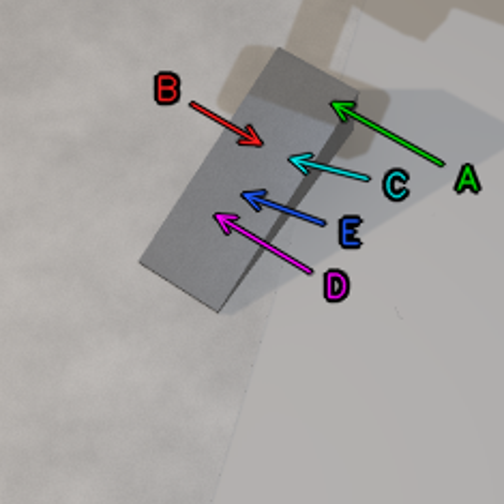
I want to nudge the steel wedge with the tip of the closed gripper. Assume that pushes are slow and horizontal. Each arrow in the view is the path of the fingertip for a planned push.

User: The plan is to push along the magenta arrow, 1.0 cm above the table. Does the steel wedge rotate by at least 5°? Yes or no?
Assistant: Yes
